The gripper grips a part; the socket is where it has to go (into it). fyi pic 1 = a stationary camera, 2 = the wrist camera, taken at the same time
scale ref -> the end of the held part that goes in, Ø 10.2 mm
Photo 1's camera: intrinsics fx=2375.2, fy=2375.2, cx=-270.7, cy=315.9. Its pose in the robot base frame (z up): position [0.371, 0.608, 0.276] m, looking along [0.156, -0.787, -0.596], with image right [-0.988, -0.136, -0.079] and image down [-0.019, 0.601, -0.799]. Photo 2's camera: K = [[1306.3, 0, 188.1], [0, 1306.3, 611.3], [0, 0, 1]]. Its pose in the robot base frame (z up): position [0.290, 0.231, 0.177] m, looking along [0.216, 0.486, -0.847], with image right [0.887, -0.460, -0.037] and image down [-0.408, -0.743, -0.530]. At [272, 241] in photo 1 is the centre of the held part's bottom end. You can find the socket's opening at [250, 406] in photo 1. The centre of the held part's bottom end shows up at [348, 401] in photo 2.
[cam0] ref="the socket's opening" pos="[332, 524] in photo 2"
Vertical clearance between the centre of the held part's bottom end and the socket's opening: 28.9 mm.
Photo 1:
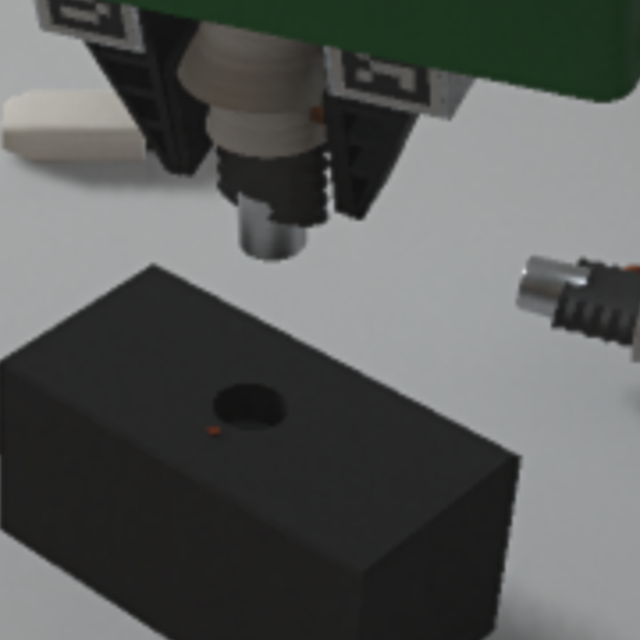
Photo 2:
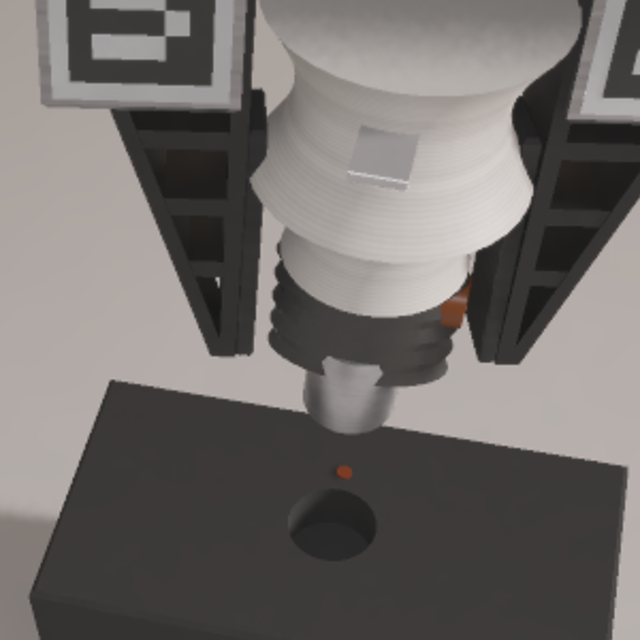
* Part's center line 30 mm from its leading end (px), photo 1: [270, 70]
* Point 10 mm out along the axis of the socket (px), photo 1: [253, 356]
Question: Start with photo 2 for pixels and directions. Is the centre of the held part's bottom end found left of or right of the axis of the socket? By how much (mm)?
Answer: Right, 1 mm
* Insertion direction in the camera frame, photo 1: [0.08, 0.80, 0.60]
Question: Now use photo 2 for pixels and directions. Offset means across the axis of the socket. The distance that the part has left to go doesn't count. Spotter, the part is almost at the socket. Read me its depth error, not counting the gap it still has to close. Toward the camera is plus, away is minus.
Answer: +4 mm
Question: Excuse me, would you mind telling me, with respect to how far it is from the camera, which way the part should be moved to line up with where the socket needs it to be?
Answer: Farther from the camera
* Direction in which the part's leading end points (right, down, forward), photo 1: [0.15, 0.80, 0.59]
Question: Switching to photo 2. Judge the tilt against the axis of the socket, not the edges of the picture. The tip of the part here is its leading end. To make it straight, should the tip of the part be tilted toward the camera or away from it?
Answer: The tip should be tilted 2° away from the camera.
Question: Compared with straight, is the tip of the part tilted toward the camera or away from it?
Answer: The tip is tilted 2° toward the camera.
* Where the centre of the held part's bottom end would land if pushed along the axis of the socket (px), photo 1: [262, 392]
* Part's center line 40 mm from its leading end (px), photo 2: [405, 78]
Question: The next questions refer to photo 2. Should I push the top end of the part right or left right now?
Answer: Left
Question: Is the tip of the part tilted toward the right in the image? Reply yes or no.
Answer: no
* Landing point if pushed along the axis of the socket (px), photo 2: [333, 549]
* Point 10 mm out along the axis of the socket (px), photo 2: [336, 477]
